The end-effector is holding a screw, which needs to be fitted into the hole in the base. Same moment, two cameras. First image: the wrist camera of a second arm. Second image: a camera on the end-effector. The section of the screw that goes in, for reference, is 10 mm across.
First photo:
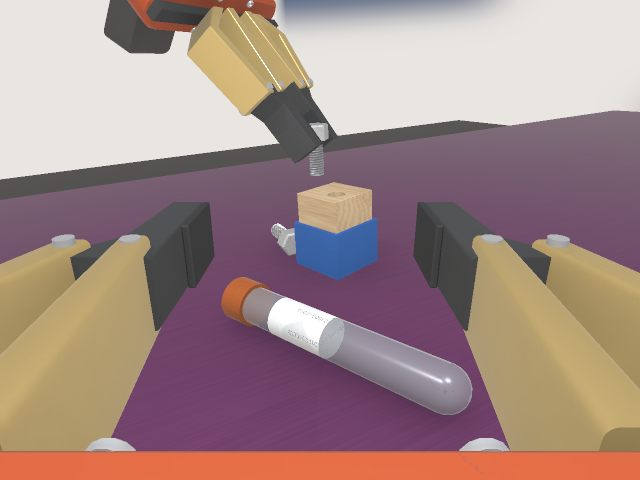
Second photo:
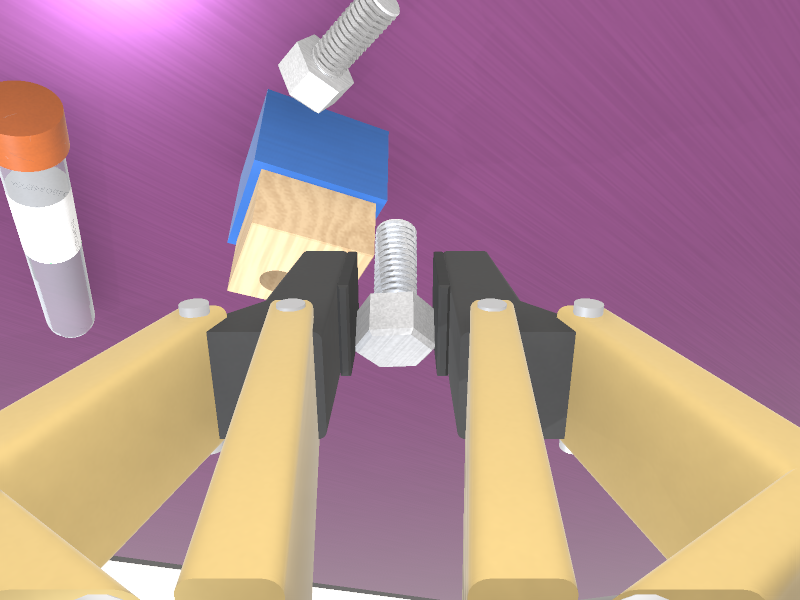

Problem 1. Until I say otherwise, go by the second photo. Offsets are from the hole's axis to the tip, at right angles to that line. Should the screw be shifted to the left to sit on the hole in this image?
Yes
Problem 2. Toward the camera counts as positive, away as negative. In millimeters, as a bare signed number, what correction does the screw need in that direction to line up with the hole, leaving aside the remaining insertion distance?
-29.9
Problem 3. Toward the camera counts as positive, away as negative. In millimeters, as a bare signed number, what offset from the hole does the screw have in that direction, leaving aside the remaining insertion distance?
29.9
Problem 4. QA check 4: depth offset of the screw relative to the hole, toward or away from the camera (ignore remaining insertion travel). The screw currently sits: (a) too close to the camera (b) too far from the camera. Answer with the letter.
a
